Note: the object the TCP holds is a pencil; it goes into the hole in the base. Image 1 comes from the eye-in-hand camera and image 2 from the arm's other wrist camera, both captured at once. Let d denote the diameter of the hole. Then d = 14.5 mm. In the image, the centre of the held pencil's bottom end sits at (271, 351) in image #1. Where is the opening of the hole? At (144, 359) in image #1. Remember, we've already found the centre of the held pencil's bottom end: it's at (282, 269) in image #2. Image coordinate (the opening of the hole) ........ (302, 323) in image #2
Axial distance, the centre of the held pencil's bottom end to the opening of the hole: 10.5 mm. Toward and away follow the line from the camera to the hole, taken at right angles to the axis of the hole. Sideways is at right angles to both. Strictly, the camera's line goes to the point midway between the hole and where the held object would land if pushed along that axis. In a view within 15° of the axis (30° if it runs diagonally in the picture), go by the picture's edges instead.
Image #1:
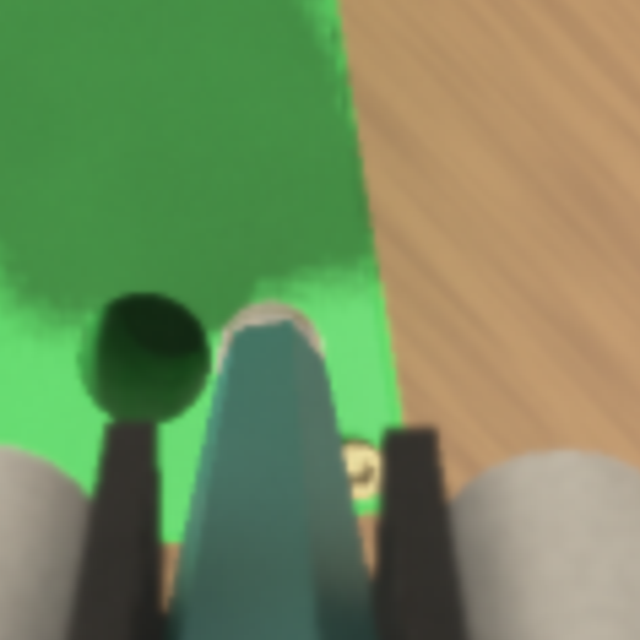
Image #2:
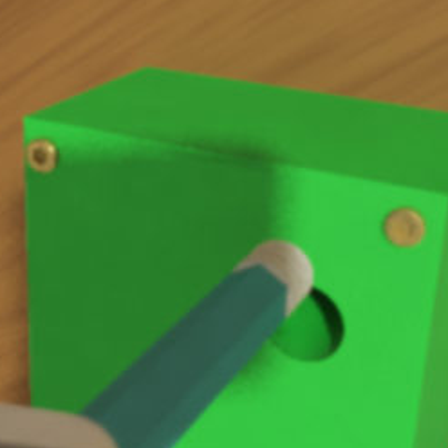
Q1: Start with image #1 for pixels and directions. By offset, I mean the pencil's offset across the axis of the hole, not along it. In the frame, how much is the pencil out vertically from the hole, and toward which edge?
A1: 2.8 mm, toward the top edge
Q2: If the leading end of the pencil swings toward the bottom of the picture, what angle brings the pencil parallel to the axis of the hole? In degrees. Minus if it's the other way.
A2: 0.0
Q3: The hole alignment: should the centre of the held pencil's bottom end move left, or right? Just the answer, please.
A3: left
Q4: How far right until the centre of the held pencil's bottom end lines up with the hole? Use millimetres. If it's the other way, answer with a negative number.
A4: -13.5
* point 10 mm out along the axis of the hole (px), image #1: (134, 378)
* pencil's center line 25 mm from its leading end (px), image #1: (270, 407)
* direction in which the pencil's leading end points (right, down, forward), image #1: [0.02, -0.05, 1.00]
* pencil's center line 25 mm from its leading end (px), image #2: (215, 339)
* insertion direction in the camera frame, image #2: [0.43, -0.33, 0.84]
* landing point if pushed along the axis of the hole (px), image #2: (305, 245)
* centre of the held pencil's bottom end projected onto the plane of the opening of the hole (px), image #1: (271, 334)
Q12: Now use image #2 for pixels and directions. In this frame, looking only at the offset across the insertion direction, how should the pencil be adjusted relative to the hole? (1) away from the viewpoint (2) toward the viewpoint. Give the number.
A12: 1
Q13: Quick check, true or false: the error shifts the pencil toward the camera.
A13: True
